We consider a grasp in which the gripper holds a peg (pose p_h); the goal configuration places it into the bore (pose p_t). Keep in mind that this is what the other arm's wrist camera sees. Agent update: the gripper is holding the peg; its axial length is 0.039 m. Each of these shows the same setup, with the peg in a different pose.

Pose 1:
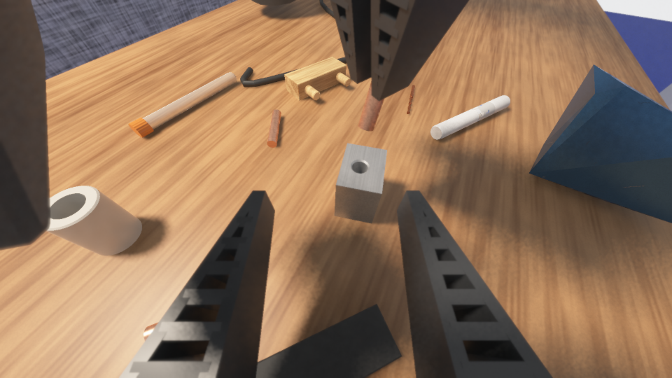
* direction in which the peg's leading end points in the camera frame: [-0.22, 0.77, 0.60]

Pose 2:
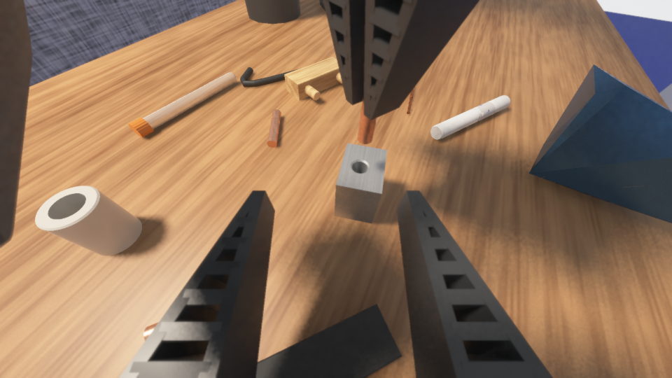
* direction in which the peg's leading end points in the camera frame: [-0.03, 0.59, 0.81]

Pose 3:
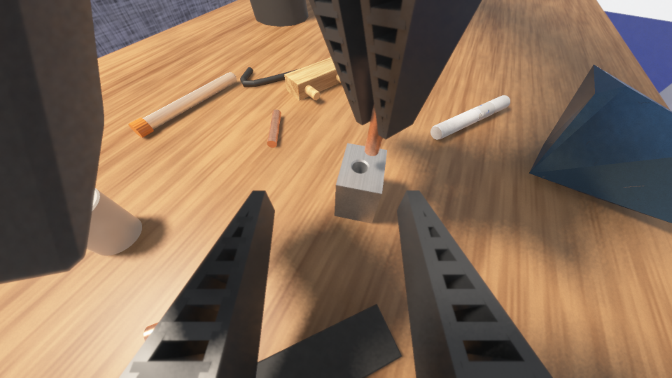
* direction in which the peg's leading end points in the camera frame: [-0.04, 0.54, 0.84]
